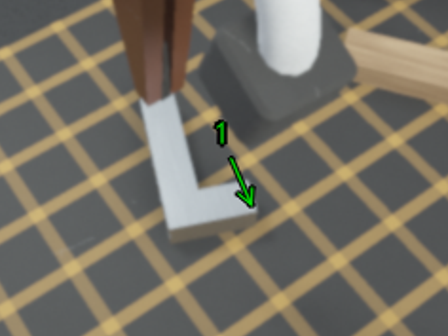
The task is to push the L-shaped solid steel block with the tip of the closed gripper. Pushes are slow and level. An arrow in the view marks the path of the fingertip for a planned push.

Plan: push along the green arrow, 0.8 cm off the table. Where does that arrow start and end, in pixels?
From (231, 158) to (251, 204)

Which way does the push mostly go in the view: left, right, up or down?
down

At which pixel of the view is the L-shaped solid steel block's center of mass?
(184, 175)

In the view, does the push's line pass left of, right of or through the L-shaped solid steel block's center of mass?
Right of it

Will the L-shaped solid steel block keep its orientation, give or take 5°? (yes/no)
no
